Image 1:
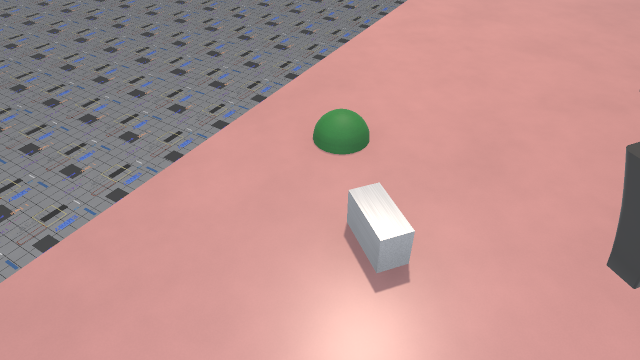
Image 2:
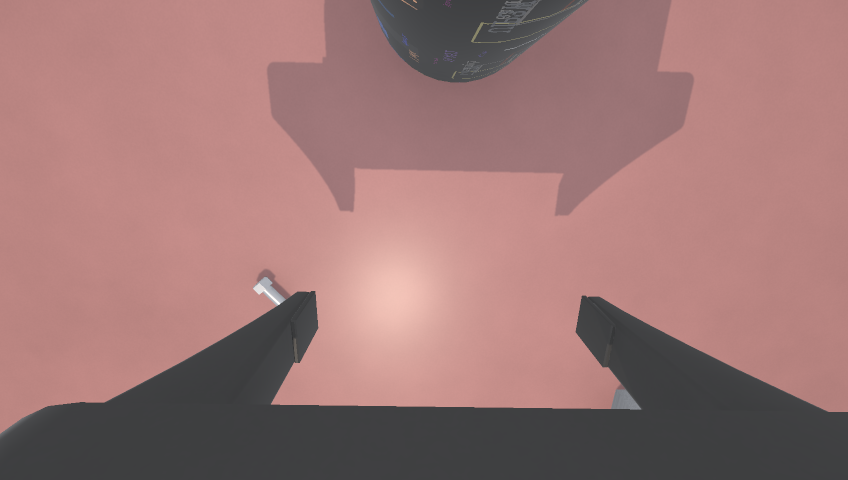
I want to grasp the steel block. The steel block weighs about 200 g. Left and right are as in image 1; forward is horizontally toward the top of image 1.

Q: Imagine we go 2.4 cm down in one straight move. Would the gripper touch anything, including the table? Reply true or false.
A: false
